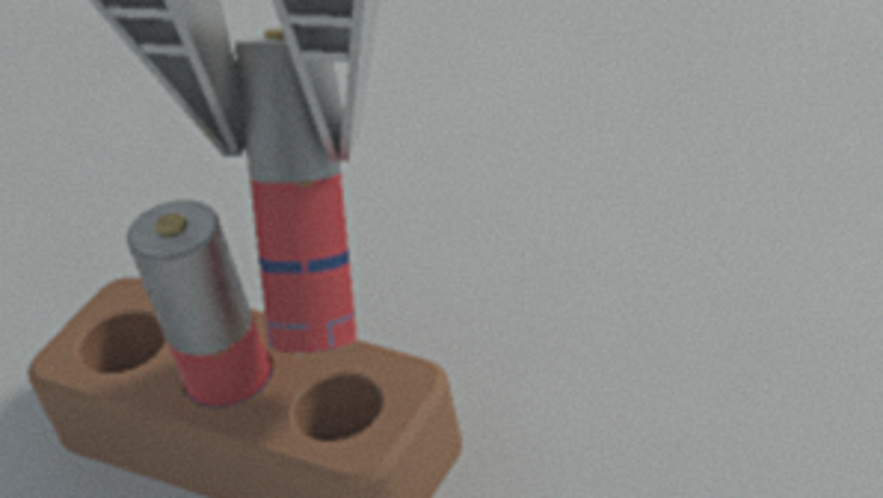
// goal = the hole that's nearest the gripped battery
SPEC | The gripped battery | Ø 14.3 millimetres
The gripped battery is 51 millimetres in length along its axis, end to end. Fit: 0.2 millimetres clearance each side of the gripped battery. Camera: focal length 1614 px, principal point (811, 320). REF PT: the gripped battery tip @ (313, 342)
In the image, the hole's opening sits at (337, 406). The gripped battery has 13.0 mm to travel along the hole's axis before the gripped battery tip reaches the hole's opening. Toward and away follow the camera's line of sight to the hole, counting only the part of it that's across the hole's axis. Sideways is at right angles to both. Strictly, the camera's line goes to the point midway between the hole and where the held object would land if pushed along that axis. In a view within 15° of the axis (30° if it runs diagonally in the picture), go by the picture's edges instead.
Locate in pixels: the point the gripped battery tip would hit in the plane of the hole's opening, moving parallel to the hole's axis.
(329, 394)
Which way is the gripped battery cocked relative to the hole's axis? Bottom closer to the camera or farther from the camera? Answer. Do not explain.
Closer
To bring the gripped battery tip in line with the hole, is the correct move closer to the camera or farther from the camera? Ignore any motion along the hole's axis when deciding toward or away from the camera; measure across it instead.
Closer
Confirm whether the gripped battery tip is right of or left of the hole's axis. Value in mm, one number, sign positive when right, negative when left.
-0.5
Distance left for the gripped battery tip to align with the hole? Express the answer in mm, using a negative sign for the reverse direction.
-0.5
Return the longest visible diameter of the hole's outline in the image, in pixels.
90
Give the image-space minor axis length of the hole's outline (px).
62
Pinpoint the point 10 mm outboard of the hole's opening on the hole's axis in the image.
(324, 366)
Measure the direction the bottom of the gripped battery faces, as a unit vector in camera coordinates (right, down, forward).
[0.02, 0.96, 0.26]
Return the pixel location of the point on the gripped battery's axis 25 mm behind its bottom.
(297, 193)
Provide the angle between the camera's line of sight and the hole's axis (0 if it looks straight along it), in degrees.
44
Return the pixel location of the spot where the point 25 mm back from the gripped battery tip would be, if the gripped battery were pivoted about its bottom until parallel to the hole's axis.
(278, 231)
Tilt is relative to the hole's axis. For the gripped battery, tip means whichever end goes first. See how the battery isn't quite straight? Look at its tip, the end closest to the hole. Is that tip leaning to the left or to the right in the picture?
Left
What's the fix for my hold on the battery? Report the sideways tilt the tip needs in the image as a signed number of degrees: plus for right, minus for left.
11°
